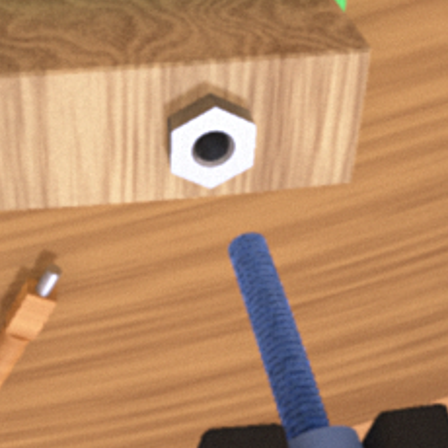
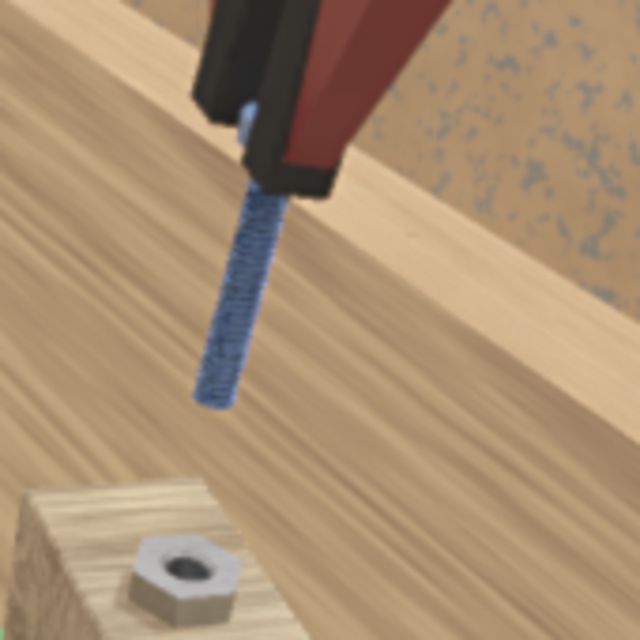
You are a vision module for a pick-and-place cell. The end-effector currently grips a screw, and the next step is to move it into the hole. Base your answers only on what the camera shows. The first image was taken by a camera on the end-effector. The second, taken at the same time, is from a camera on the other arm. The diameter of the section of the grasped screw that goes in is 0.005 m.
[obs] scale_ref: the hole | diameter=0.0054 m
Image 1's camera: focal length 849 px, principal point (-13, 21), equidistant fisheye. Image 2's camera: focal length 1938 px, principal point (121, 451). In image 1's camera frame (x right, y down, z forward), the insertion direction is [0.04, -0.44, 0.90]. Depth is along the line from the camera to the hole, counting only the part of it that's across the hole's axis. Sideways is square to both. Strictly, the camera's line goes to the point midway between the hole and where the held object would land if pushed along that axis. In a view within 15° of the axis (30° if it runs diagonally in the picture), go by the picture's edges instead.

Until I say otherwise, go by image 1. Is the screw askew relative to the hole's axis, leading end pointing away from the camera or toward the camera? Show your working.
If it were straight, the screw would be seen about 43° from end-on
It's seen about 50° from end-on
Its tail end leans 50 - 43 = 7° away from the camera, so its leading end points toward the camera
Answer: Toward

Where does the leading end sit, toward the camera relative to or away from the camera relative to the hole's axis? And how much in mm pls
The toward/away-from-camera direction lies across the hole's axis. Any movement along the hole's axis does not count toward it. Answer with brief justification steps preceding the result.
Image 1: leading end at (246, 244), hole at (213, 149)
Image 2: leading end at (212, 401), hole at (188, 565)
Let g be the gap along the axis, d the offset away from image 1's camera, and s the offset to the right in image 1
s ≈ 0.3 mm
In image 1 it looks 12.7 mm out along the axis: 0.6 g + 0.8 d = 12.7
In image 2 it looks 18.5 mm out along the axis: 0.83 g + 0.4 d + 0.39 s = 18.5
Solving: g = 22.7 mm, d = -1.2 mm
Answer: Toward, 1.2 mm

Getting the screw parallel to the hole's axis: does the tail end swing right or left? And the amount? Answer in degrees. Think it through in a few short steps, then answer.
Leading end at (246, 244)
20 mm back along its center line: (289, 374)
If it were straight, that would be at (282, 364)
The difference has a component of 5.0 px right
At about 9.32 px/mm, that's 5.0 / 9.32 = 0.5 mm
Its tail end leans asin(0.5 / 20) = 1° that way, so its leading end points left
Answer: Left, 1°
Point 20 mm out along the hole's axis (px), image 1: (241, 237)
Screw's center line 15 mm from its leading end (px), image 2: (244, 278)
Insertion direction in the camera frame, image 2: [-0.14, 0.85, 0.51]
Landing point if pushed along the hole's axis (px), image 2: (180, 565)
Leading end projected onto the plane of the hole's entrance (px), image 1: (213, 143)

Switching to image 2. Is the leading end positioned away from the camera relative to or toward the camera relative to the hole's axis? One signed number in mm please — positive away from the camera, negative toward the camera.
-0.4

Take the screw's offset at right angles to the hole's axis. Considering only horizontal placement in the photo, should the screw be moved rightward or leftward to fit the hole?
It should be moved rightward.
